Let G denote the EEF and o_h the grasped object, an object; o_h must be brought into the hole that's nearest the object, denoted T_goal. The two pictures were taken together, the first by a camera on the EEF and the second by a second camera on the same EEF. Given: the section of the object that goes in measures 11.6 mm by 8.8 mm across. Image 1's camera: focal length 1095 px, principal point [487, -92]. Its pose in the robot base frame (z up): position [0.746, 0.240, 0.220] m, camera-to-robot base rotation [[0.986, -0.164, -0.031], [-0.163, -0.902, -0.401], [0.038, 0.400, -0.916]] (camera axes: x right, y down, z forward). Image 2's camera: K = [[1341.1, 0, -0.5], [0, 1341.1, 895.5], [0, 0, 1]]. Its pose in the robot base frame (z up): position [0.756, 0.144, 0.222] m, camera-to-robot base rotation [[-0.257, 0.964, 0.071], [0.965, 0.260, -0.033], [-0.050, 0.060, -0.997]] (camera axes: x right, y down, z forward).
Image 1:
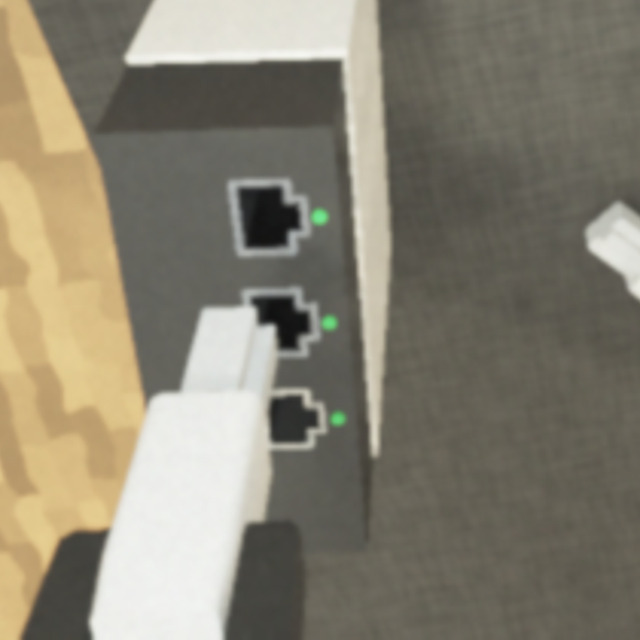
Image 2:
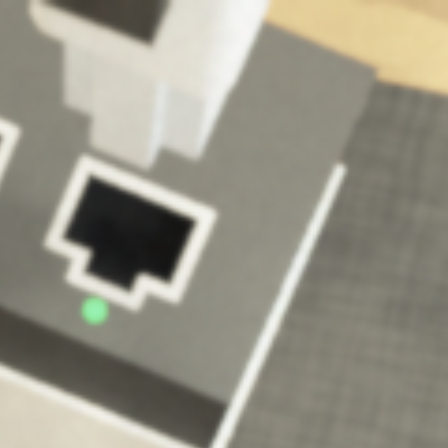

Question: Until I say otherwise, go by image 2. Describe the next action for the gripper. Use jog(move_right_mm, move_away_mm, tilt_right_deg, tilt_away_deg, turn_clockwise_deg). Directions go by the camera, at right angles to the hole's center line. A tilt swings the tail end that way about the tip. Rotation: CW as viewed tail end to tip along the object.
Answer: jog(-0.2, 0.0, 0, 0, 0)
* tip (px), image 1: [234, 341]
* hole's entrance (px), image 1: [263, 217]
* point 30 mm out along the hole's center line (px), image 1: [228, 370]
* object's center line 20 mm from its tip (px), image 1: [204, 472]
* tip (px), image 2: [147, 94]
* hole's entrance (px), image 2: [129, 229]
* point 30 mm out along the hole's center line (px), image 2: [147, 61]
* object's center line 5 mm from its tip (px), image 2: [151, 60]
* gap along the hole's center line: 25.2 mm
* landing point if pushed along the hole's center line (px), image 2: [132, 229]
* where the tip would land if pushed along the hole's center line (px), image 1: [262, 216]
